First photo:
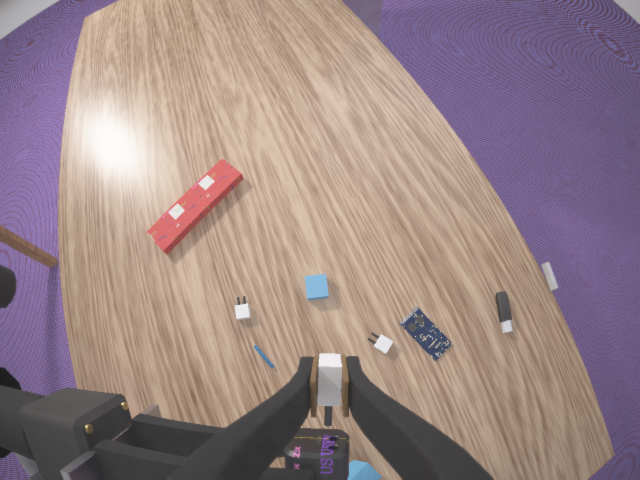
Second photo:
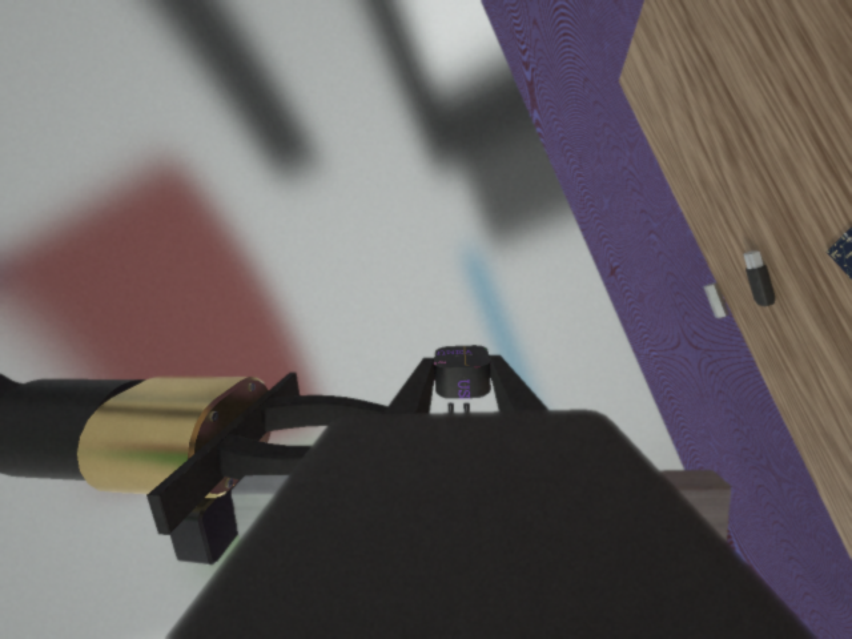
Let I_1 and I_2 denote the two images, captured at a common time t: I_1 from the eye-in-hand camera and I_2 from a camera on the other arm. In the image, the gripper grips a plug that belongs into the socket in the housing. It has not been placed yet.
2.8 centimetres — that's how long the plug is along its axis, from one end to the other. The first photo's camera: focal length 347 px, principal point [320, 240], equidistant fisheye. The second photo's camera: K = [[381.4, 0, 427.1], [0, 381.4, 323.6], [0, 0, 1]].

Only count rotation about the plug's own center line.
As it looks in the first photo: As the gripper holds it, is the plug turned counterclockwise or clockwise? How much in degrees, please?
0 degrees

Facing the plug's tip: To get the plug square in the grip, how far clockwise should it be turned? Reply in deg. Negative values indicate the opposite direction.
0

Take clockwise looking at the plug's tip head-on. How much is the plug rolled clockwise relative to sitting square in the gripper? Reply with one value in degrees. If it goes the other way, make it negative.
0
